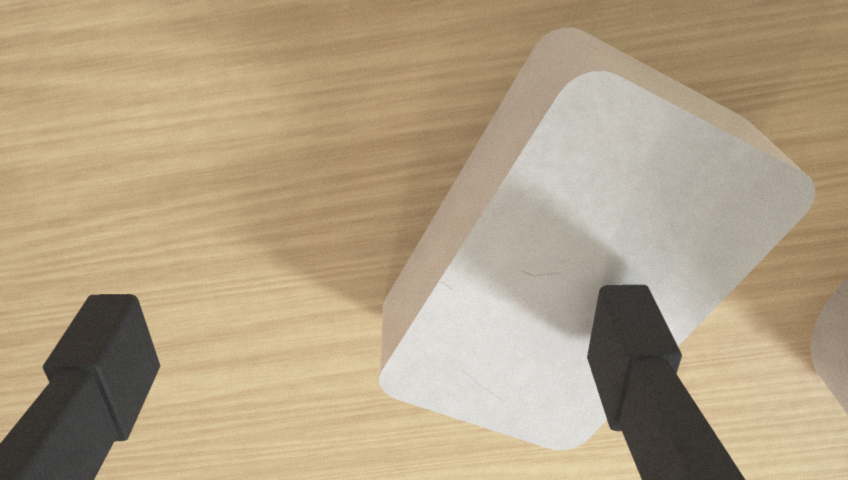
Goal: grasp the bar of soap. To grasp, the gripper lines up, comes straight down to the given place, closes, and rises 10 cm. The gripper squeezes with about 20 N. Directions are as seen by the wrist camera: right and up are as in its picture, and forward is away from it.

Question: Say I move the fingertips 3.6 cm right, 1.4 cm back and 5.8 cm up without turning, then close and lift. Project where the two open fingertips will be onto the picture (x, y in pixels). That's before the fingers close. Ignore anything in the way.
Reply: [303, 39] and [795, 32]

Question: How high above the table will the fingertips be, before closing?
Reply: 1.0 cm

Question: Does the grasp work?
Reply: No

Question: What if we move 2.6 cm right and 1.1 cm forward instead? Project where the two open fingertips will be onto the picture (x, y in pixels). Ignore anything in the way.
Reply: [282, 324] and [689, 317]

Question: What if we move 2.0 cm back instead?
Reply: [102, 347] and [621, 338]
